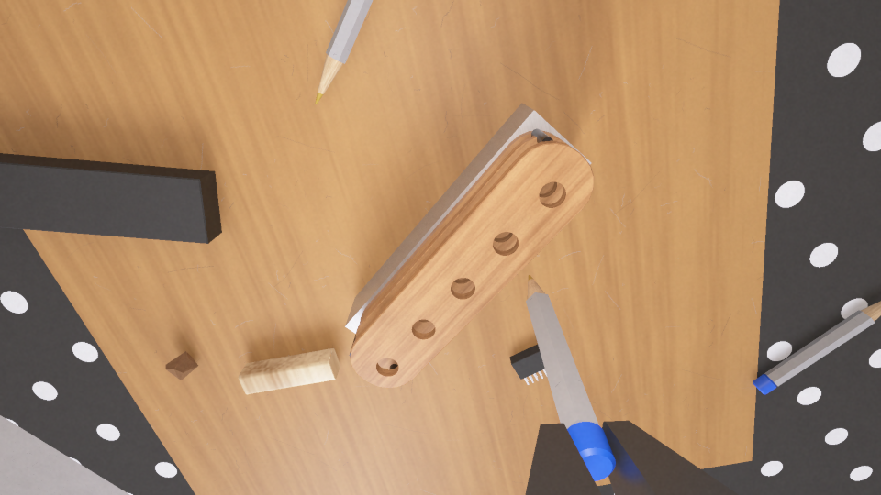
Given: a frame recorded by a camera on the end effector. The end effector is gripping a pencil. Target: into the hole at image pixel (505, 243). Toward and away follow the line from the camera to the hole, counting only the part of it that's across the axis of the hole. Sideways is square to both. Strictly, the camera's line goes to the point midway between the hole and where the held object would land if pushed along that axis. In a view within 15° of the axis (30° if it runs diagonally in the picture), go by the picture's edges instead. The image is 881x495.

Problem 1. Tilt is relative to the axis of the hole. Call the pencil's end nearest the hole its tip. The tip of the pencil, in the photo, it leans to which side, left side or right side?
right
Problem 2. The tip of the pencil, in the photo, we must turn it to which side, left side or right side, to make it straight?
left
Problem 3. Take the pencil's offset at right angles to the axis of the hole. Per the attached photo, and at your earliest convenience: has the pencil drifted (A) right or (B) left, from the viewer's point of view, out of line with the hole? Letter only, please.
A
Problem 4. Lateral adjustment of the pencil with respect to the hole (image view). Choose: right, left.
Left
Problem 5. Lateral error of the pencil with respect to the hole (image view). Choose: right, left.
Right
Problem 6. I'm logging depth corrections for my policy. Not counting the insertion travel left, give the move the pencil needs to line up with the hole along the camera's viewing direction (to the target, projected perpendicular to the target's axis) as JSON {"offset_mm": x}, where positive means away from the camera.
{"offset_mm": -17.9}
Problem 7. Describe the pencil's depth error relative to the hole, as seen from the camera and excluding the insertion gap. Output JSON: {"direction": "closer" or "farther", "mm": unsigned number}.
{"direction": "farther", "mm": 17.9}
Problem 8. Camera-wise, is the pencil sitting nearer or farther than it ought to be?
farther
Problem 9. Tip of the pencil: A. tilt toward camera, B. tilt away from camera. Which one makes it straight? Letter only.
A
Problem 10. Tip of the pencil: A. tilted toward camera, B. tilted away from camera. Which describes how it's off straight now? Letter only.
B
